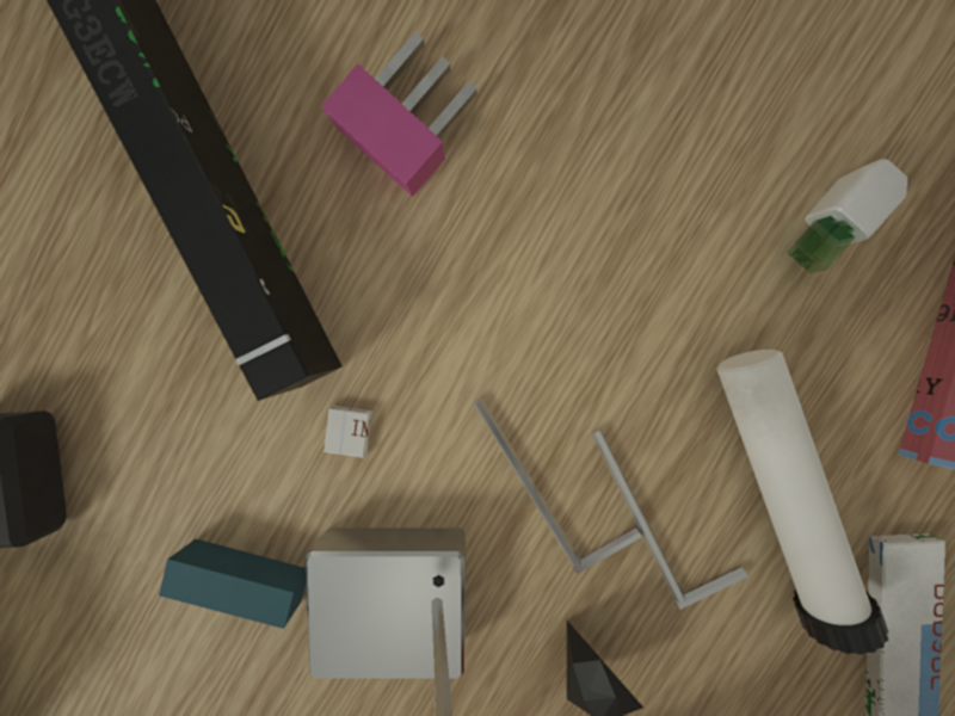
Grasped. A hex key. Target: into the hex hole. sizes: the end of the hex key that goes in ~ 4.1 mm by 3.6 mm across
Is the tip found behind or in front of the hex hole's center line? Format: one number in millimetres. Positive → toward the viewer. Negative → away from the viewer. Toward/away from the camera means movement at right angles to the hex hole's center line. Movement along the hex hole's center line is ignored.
-1.0
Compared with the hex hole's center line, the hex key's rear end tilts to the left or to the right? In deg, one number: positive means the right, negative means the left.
+7
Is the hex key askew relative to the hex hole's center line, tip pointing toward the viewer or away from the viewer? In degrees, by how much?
away, 5°
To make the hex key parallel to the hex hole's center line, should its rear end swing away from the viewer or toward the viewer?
away
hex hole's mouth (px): x=438, y=581
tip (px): x=436, y=603
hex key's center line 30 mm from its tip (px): x=441, y=678
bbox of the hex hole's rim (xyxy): [432, 574, 444, 587]
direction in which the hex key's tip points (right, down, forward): [-0.14, 0.00, 0.99]
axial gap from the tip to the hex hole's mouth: 9.5 mm
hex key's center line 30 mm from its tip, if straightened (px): x=424, y=686
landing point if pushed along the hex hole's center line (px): x=439, y=584
